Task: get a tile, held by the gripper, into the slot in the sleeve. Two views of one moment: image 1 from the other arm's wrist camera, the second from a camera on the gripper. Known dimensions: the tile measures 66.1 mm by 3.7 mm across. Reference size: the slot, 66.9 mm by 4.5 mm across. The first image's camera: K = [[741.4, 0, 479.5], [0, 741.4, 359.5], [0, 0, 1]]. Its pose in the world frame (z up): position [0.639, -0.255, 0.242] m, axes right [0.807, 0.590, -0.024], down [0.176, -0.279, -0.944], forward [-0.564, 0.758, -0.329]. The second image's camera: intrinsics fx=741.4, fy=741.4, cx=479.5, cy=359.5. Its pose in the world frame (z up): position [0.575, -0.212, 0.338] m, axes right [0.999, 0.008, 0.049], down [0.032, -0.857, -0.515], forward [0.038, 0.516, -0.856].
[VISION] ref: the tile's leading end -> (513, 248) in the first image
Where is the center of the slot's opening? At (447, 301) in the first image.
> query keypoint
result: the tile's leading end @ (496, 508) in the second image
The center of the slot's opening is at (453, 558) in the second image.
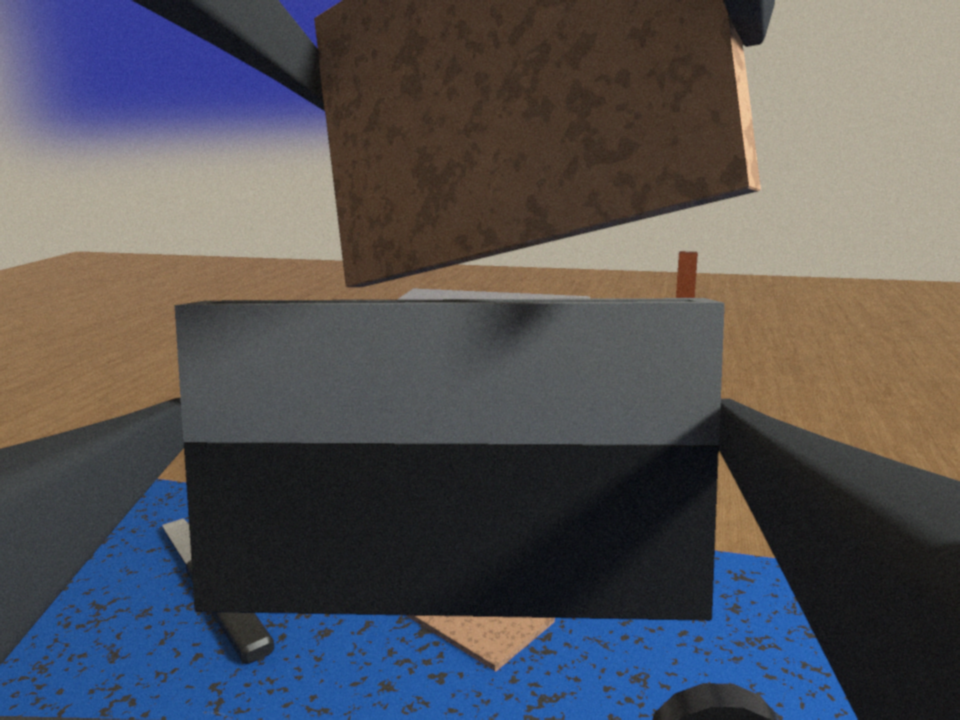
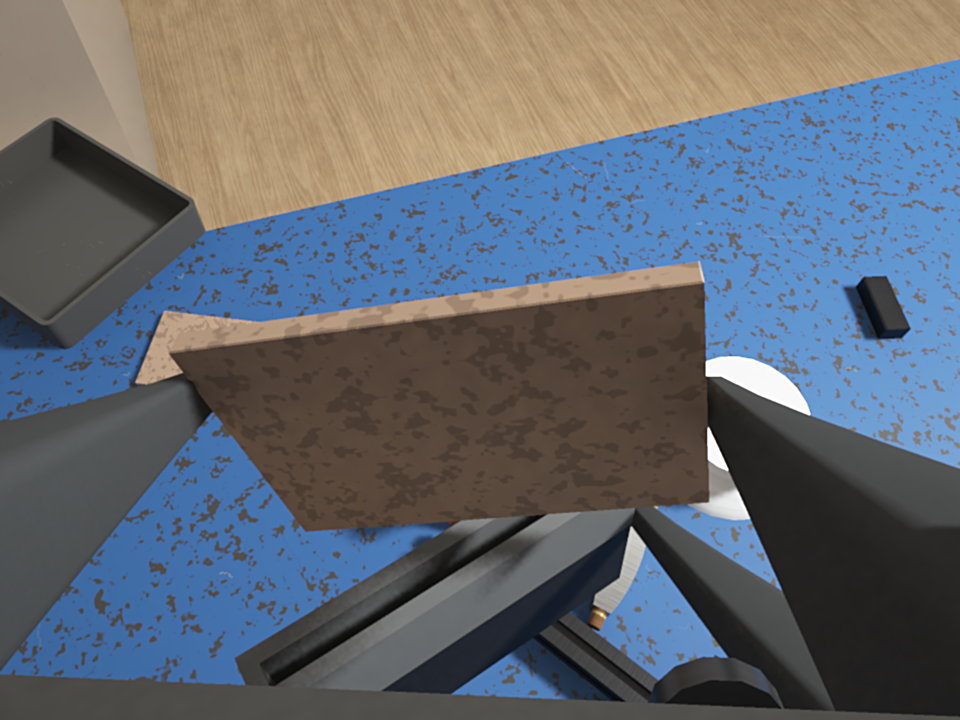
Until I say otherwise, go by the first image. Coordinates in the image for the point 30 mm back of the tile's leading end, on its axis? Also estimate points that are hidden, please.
(487, 32)
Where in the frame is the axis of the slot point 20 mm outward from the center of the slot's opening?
(445, 152)
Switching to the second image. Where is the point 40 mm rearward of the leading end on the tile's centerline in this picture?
(427, 336)
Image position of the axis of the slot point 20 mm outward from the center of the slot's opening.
(442, 497)
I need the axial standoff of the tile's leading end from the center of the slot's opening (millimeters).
7.2 mm
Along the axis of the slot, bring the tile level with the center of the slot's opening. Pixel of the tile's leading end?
(497, 529)
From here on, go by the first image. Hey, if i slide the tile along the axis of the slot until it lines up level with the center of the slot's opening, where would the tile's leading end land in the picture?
(513, 301)
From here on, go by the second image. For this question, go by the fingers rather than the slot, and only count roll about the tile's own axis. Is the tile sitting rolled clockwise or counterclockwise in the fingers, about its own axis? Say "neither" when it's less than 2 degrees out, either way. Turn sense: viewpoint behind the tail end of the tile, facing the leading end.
neither
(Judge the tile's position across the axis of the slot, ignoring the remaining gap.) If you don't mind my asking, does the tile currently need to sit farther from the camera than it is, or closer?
closer
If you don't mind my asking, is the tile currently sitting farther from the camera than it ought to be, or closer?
farther
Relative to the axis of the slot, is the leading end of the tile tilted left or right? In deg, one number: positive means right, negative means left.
10
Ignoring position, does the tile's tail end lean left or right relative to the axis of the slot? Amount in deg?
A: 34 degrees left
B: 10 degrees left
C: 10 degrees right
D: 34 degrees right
B
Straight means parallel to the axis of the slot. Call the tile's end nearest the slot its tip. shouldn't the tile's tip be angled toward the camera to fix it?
no
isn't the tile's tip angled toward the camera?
yes
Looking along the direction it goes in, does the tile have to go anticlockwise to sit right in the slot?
Yes
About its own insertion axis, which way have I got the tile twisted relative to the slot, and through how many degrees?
Clockwise, through 36 degrees.
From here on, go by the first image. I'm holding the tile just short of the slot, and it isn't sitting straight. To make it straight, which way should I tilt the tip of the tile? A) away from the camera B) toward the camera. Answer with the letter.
A
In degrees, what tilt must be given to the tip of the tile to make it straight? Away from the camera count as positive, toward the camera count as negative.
+9°
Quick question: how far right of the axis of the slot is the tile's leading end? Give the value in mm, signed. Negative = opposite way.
9.1
